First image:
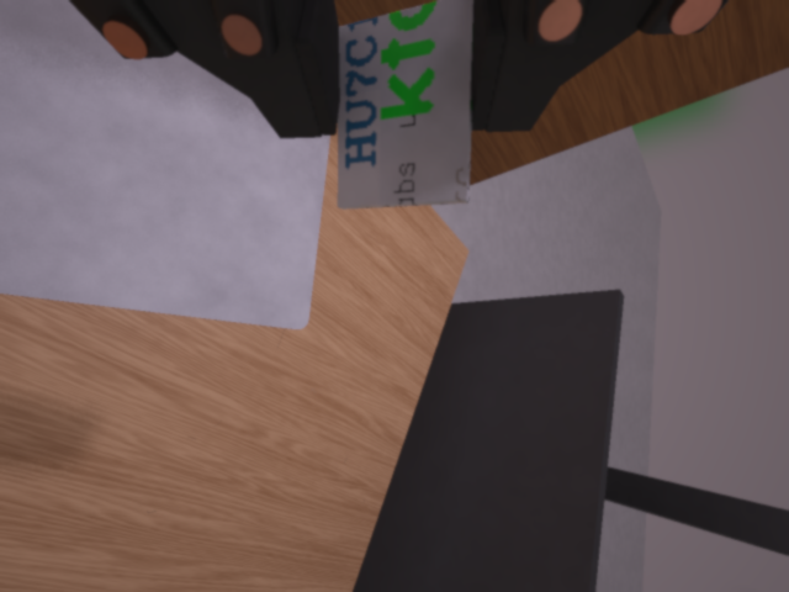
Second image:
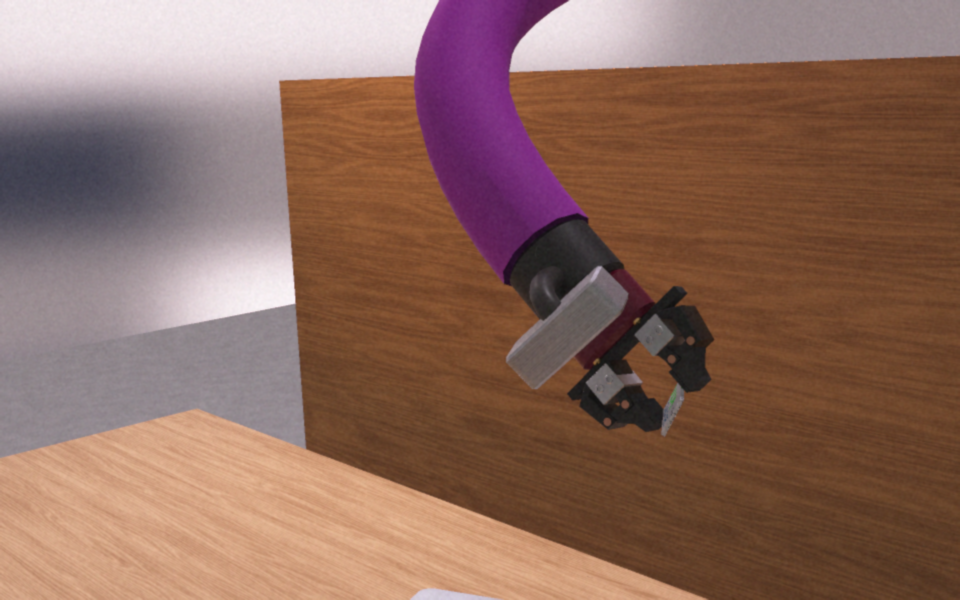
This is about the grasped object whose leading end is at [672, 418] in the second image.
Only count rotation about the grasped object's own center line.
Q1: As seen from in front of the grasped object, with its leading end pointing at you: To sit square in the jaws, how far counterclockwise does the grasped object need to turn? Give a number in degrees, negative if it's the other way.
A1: -17.9
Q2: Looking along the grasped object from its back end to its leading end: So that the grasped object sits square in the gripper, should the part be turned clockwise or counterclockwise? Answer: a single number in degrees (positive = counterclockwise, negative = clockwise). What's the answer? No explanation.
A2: 17.9
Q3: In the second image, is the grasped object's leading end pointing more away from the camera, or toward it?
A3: Toward
